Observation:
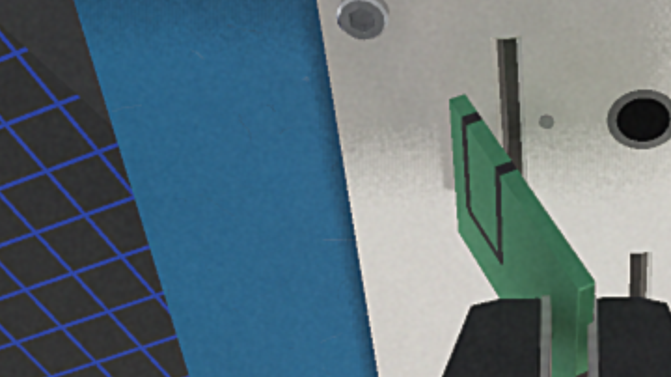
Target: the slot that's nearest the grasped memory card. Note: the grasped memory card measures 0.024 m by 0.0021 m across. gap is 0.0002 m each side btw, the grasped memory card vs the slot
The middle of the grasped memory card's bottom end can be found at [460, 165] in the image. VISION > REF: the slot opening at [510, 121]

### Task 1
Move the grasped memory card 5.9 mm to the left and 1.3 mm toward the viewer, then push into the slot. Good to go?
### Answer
Not yet. That move goes the wrong way. Swing the grasped memory card's back end 29° to the left and 6° toward the viewer, pivoting on its leading end. Shift the grasped memory card 5.9 mm to the right and 1.3 mm toward the viewer. Then push it straight in.
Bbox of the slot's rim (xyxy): [496, 41, 523, 194]
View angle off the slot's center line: 36°
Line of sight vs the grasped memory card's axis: 50°
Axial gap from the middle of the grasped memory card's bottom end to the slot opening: 8.7 mm
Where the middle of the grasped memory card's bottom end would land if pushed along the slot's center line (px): [465, 125]
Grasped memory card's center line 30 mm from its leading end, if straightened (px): [441, 339]
